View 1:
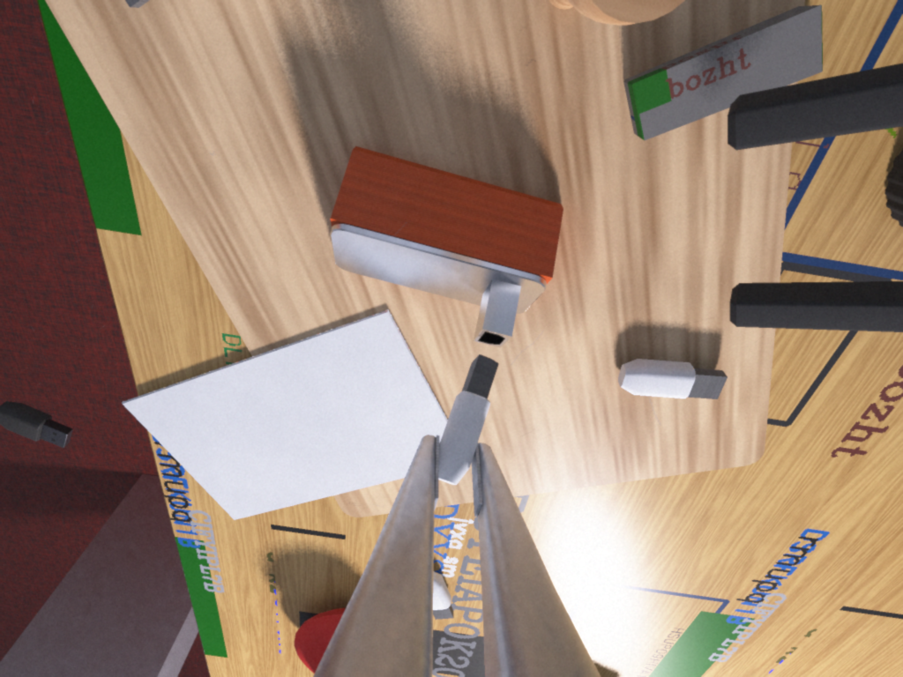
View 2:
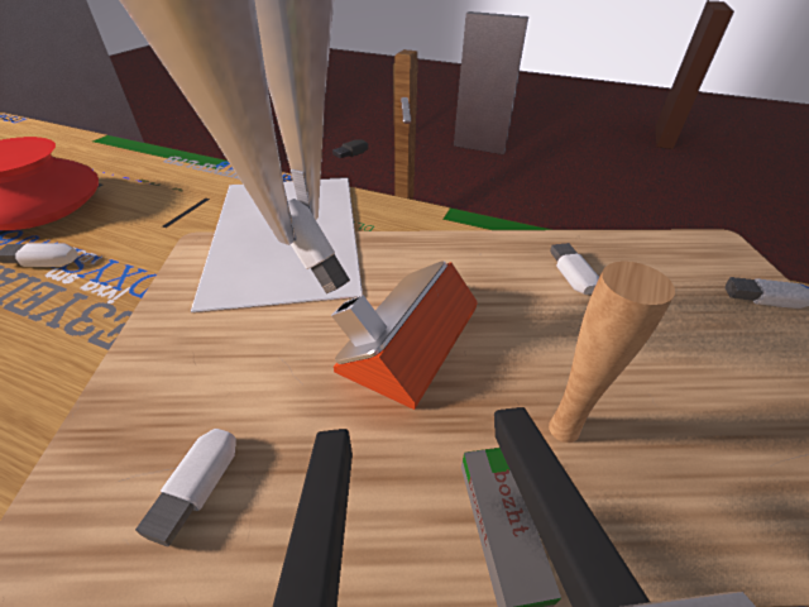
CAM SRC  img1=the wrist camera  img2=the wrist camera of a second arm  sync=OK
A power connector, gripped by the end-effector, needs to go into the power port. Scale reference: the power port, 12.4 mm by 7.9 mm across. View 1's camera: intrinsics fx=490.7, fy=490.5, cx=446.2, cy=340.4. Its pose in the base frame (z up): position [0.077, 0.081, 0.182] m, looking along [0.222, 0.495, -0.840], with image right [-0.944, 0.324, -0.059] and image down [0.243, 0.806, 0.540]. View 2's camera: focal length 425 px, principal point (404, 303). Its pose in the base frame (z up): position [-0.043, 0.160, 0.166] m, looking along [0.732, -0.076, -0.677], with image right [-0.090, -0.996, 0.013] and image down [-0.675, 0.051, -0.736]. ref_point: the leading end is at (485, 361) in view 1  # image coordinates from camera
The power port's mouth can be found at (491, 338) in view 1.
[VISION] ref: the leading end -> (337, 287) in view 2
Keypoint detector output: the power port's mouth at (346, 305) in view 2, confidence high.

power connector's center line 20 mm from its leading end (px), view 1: (467, 416)
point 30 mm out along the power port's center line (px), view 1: (475, 421)
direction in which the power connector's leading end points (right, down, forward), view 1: [0.33, -0.89, 0.30]
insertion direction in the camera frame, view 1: [0.21, -0.93, 0.30]
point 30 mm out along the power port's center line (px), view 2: (305, 251)
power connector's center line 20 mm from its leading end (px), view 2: (313, 249)
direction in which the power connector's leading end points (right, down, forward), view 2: [0.49, 0.84, 0.21]
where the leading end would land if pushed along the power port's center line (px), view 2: (349, 303)
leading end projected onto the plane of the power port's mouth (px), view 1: (490, 337)

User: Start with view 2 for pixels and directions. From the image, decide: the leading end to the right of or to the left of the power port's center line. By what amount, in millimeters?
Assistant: 1.3 mm right

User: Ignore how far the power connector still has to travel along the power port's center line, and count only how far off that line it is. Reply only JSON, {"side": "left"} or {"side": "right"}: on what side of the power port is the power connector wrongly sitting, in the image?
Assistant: {"side": "right"}

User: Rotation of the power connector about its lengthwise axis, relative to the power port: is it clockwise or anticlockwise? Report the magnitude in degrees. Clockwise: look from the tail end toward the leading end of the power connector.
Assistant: 0°

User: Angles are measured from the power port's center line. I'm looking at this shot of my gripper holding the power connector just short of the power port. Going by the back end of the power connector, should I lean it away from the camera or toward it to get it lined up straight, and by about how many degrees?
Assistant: Toward the camera, 4°

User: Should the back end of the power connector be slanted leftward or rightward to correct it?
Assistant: It should be slanted leftward.

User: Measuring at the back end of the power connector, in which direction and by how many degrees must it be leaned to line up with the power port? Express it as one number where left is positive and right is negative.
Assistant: +6°
